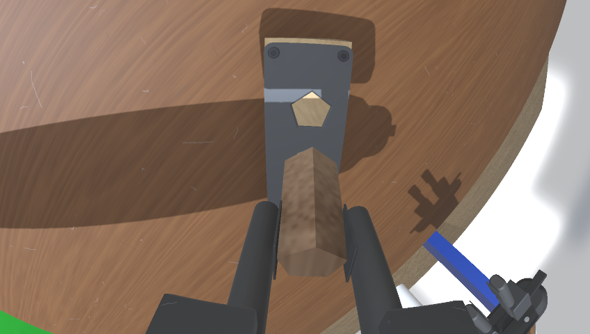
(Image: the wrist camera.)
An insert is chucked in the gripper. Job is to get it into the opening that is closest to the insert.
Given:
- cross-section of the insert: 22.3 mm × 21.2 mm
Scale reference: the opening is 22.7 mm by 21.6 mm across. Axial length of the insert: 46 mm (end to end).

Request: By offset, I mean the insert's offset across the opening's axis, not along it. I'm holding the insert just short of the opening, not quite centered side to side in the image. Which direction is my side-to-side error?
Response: Leftward.

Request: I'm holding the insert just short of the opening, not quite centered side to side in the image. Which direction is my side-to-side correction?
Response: Rightward.

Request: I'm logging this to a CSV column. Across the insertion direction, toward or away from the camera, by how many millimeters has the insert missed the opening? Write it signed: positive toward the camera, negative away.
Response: -10

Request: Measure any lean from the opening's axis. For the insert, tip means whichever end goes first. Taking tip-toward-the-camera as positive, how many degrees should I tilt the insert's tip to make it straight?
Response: -9.6 degrees
